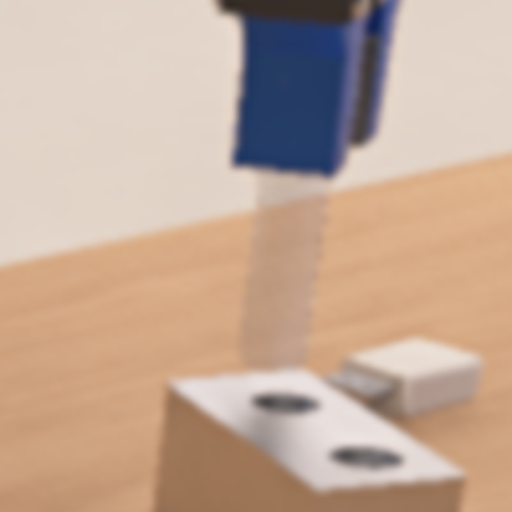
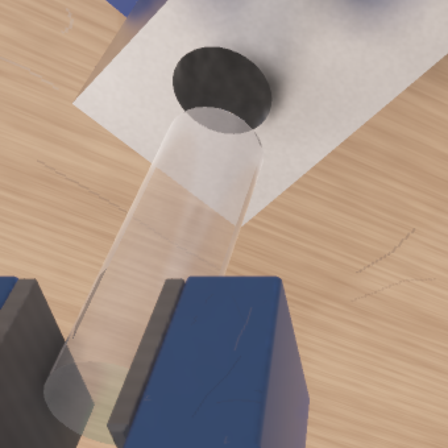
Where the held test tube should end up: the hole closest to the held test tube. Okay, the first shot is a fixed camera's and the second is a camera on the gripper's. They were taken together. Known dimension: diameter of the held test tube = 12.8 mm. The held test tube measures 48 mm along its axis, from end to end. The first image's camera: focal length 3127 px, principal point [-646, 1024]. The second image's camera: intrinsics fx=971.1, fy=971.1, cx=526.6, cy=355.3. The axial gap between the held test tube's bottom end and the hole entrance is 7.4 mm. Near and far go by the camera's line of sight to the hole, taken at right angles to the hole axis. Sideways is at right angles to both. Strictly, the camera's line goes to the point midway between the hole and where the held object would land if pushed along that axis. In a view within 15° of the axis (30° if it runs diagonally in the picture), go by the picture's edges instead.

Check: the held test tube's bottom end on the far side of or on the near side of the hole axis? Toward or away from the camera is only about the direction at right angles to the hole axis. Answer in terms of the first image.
Far side
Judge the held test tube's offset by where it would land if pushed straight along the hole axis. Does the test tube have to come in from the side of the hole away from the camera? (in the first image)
Yes
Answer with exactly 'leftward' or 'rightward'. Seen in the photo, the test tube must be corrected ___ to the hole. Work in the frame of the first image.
rightward
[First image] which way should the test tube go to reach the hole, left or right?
right
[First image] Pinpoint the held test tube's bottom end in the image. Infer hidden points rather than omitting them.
[270, 362]
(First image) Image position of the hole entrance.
[285, 402]
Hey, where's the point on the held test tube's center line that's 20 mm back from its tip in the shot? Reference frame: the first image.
[284, 259]
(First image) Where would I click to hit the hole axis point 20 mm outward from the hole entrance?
[299, 300]
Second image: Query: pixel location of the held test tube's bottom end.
[217, 144]
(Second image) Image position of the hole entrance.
[222, 91]
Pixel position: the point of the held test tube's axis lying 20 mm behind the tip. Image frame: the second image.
[180, 234]
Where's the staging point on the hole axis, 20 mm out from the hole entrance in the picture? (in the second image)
[186, 173]
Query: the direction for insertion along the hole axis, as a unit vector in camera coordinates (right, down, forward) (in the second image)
[0.00, -0.70, 0.71]
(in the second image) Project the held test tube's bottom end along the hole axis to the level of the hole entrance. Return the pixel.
[229, 116]
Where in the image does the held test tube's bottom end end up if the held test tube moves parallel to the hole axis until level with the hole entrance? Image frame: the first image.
[265, 400]
